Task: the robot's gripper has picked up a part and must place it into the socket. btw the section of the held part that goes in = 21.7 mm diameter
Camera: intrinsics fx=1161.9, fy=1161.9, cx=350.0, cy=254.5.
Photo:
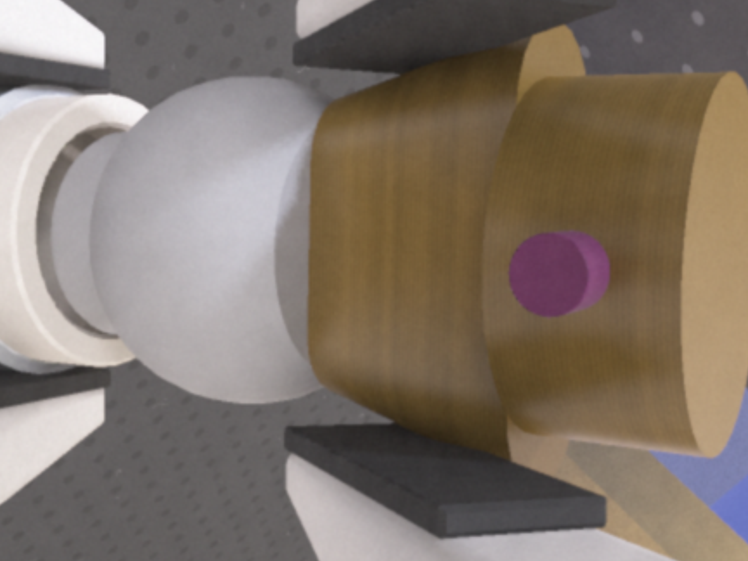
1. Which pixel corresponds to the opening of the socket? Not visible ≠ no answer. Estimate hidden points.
(115, 230)
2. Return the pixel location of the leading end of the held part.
(119, 232)
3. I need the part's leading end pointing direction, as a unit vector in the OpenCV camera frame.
[-0.87, -0.05, 0.48]
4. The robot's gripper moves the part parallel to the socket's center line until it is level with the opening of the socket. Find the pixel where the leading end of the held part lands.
(115, 232)
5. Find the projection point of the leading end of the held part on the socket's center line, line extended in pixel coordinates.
(119, 231)
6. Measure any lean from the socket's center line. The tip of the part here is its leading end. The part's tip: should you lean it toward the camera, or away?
away
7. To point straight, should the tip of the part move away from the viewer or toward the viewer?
away
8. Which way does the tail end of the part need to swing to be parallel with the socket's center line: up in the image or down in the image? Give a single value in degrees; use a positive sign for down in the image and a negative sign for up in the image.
-1.2
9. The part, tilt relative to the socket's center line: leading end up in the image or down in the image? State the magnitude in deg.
Up, 1.2°
